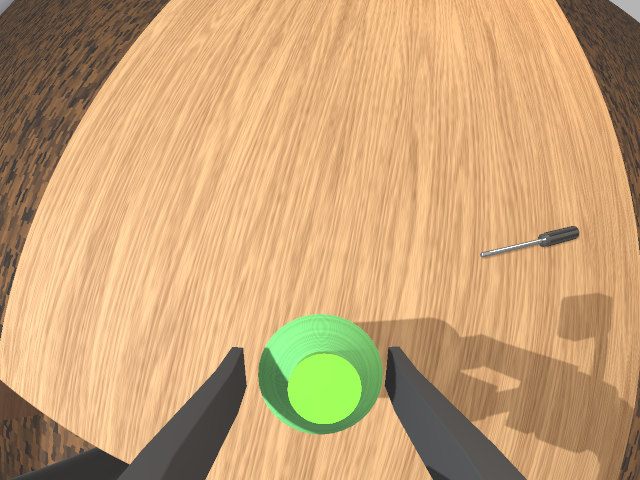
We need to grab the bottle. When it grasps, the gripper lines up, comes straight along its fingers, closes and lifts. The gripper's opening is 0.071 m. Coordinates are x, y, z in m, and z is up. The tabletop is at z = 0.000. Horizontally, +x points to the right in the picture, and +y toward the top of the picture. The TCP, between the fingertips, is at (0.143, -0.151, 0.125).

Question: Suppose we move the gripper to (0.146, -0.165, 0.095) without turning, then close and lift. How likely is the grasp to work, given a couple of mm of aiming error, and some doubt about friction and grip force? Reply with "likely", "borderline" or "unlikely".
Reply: likely
